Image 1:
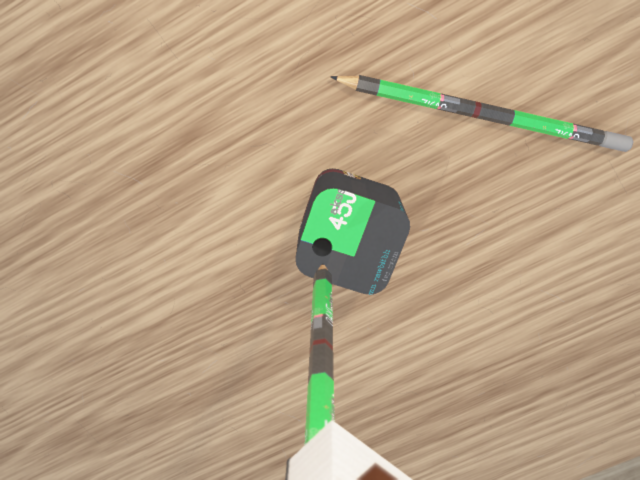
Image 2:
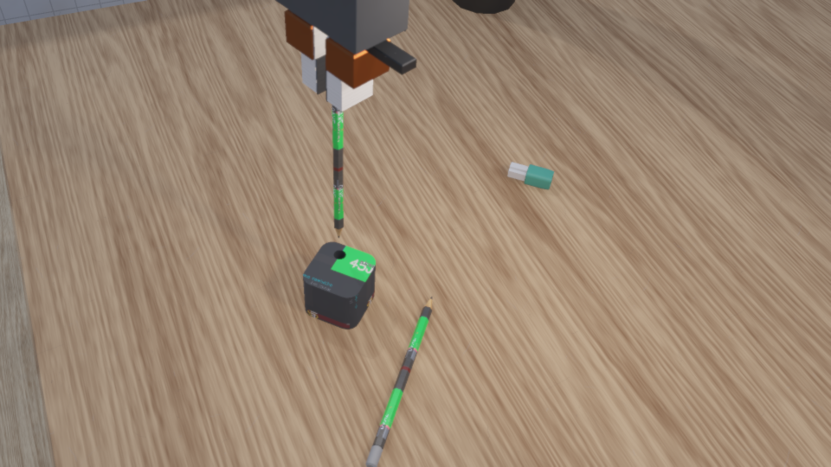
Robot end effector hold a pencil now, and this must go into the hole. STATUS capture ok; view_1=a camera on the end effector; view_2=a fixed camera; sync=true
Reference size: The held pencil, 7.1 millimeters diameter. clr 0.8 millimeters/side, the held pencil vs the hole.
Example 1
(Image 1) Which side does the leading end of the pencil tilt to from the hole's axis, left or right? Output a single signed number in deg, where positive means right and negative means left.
0

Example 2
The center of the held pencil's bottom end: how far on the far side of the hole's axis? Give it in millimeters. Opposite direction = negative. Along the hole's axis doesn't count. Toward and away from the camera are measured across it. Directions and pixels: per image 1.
1

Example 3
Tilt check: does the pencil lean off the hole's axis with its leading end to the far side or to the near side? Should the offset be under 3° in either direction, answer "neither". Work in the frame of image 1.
neither

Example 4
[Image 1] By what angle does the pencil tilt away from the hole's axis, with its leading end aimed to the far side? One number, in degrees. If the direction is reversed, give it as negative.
0
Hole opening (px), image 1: [322, 247]
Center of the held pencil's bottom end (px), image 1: [322, 264]
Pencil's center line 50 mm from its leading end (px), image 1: [321, 324]
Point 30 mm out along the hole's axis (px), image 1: [321, 275]
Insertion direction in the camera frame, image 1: [0.01, -0.35, 0.94]
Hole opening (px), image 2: [339, 254]
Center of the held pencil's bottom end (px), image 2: [338, 237]
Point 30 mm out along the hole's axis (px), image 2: [339, 225]
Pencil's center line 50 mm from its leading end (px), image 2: [338, 185]
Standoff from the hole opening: 18 mm
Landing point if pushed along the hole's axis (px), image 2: [339, 255]
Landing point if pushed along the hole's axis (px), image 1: [323, 248]
